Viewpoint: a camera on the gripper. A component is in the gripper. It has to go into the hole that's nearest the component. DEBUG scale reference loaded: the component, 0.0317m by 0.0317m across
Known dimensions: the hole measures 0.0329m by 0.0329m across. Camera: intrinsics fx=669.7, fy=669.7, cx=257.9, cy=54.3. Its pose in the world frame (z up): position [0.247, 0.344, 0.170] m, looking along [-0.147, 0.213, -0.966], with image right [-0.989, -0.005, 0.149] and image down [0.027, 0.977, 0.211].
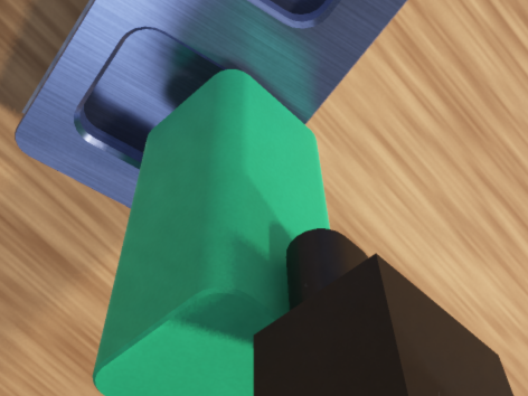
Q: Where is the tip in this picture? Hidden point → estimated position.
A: [232, 141]
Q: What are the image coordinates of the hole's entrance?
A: [164, 111]
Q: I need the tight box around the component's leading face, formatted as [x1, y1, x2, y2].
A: [140, 61, 323, 212]
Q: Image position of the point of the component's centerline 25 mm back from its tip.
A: [229, 213]
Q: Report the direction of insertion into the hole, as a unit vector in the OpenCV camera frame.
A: [0.00, -0.43, 0.90]
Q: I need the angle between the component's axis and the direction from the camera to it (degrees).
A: 36
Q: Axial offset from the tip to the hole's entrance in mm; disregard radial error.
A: 1.2 mm
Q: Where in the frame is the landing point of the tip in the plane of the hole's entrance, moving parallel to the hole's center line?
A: [232, 139]
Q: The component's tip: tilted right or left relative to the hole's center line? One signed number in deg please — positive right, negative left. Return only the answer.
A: -1
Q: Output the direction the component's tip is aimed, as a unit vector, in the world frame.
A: [-0.13, -0.28, -0.95]
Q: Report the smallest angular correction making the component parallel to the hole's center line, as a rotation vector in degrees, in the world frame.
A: [3, 1, -1]
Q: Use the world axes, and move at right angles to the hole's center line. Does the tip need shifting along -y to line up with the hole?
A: yes
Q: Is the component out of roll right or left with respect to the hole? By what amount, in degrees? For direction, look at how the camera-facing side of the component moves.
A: 12 degrees right
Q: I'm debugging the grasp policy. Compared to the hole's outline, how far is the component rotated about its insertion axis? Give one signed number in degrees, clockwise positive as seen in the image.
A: 12°
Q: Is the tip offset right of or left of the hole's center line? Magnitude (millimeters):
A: 16.8 mm right
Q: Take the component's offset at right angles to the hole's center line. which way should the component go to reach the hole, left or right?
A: left
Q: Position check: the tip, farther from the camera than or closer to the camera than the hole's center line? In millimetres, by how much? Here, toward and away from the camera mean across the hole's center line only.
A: 4.8 mm farther
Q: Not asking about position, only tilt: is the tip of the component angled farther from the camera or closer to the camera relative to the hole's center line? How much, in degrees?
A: 3 degrees closer
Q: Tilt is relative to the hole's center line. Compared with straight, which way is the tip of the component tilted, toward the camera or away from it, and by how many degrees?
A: Toward the camera, 3°
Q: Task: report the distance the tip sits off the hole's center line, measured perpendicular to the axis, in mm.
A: 17.5
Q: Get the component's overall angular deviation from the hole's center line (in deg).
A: 3
